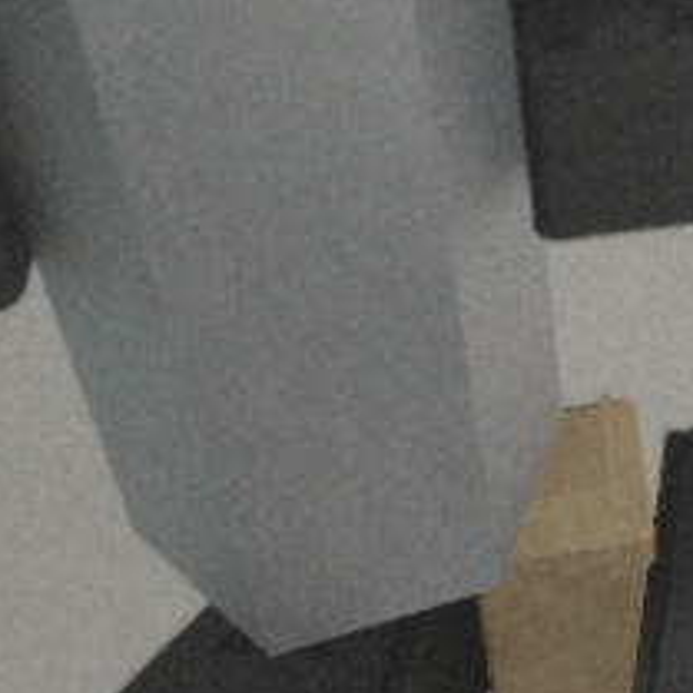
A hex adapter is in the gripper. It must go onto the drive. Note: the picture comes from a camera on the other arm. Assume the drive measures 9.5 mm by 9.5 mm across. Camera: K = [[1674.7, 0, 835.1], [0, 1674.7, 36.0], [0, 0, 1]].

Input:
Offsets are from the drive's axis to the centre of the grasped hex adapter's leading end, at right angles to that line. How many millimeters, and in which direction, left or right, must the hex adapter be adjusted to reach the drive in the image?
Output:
9.8 mm, right
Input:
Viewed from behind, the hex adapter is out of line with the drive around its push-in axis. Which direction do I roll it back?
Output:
Counterclockwise
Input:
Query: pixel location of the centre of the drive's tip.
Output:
[553, 454]
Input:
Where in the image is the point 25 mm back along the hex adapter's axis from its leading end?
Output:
[272, 94]
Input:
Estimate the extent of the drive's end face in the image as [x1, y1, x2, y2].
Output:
[474, 387, 635, 527]
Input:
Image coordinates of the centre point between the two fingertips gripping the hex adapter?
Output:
[290, 224]
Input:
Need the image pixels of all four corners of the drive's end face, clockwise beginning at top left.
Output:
[474, 408], [618, 387], [635, 503], [481, 527]
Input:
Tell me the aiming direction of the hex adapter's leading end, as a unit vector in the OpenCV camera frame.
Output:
[-0.03, 0.79, 0.61]
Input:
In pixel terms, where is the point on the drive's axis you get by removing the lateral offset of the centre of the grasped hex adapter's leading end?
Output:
[551, 440]
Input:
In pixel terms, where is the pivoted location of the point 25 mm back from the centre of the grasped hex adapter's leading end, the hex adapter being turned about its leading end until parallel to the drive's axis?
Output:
[272, 94]
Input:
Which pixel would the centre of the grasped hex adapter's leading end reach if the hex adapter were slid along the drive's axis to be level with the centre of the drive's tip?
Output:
[360, 486]
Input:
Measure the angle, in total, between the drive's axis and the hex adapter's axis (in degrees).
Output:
0 degrees
